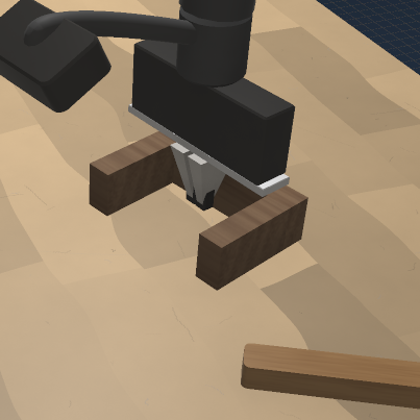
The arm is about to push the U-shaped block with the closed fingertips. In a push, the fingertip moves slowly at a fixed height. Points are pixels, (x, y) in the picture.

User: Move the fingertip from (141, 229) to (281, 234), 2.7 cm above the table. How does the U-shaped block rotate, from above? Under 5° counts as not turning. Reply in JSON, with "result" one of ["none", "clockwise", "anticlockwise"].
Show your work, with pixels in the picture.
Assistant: In the picture, it goes mostly right.
The center of mass is at (205, 195). Projected to the push's height, it's at (206, 183).
The push's line passes below the center of mass.
Pushing right, below the center of mass, turns it counterclockwise.
Answer: {"result": "anticlockwise"}
